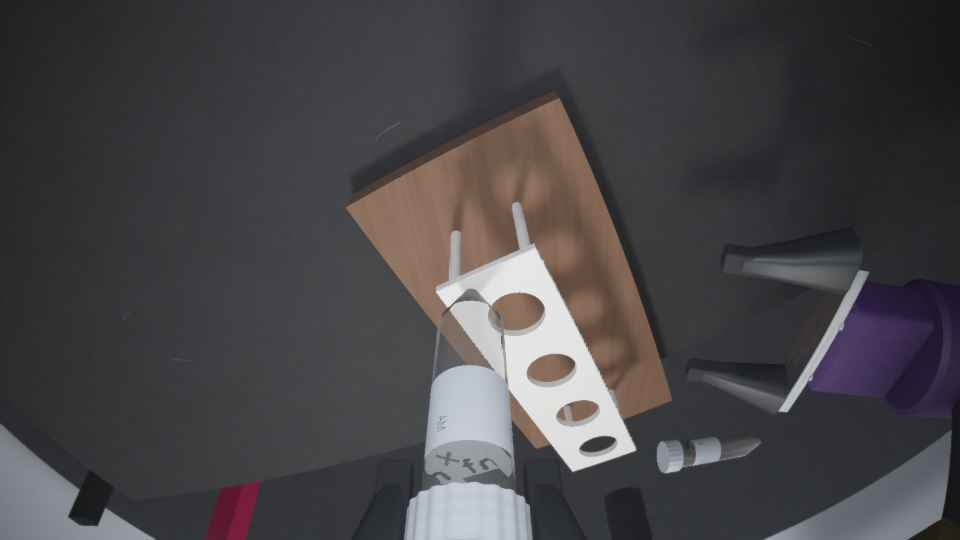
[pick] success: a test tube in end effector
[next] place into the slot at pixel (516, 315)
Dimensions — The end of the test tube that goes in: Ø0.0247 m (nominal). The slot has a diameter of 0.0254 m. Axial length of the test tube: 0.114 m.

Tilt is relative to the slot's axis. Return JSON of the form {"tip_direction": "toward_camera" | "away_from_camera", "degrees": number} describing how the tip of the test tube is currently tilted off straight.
{"tip_direction": "away_from_camera", "degrees": 4}

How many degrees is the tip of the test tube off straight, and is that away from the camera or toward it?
4°, away from the camera

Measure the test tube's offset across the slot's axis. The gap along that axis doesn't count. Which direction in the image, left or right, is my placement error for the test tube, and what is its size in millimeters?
Left, 18.8 mm

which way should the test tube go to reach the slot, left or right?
right

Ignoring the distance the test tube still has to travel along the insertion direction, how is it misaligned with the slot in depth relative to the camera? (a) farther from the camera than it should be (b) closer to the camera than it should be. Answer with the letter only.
b

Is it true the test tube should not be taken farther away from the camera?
No
